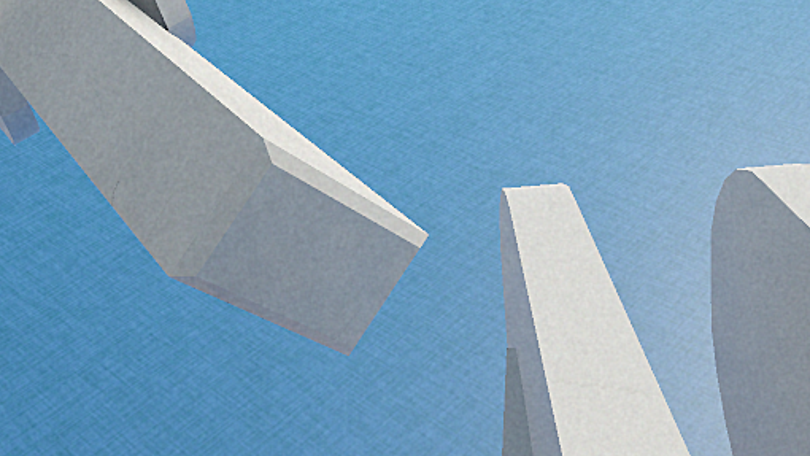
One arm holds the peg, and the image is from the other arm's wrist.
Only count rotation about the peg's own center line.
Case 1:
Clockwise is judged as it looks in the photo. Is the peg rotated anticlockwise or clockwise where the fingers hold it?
Anticlockwise

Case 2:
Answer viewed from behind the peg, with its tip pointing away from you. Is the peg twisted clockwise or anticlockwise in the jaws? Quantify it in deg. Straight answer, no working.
30.1 degrees clockwise

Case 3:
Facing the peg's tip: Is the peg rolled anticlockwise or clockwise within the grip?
Anticlockwise
